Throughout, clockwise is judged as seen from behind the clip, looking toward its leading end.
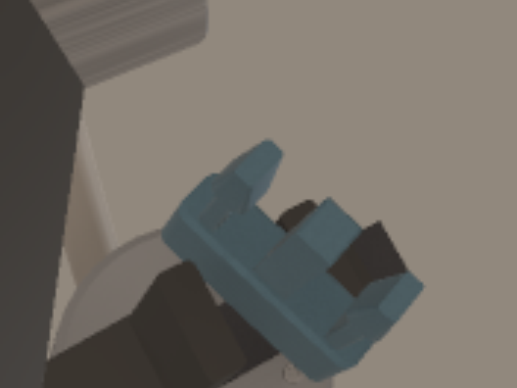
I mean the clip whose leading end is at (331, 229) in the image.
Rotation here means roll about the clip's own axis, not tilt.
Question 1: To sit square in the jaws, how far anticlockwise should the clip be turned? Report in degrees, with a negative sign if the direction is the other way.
+20
